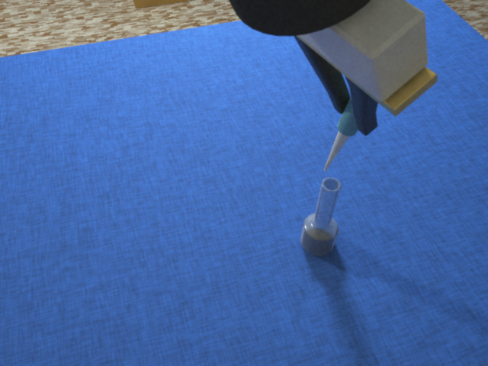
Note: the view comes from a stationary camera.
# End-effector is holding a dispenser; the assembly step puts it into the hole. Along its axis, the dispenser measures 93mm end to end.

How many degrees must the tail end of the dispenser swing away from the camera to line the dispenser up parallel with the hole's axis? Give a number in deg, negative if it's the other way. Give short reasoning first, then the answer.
Tip at (324, 170)
50 mm back along its center line: (348, 125)
If it were straight, that would be at (336, 117)
The difference has a component of 4.1 px closer to the camera
At about 1.03 px/mm, that's 4.1 / 1.03 = 4.0 mm
Its tail end leans asin(4.0 / 50) = 5° that way, so its tip points farther from the camera
Final answer: 5

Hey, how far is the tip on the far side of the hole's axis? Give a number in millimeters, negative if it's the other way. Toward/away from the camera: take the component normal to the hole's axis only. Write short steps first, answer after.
Tip at (324, 170), hole at (331, 184)
Gap along the axis ≈ 4.1 mm
Pushed straight in, it lands at (324, 173)
Its miss has a component of 8.6 px farther from the camera
Scale that way ≈ 1.02 px/mm
Offset = 8.6 / 1.02 = 8.4 mm
Final answer: 8.4

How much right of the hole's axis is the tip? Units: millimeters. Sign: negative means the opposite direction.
-6.8

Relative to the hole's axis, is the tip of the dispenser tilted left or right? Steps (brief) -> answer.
Tip at (324, 170)
50 mm back along its center line: (348, 125)
If it were straight, that would be at (336, 117)
The difference has a component of 13.3 px right
At about 1.58 px/mm, that's 13.3 / 1.58 = 8.4 mm
Its tail end leans asin(8.4 / 50) = 10° that way, so its tip points left
Final answer: Left
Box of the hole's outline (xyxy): [323, 178, 338, 190]
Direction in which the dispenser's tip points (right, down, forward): [-0.16, 0.54, 0.82]
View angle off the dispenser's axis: 40°
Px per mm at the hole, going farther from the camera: 1.0
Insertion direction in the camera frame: [-0.02, 0.65, 0.76]
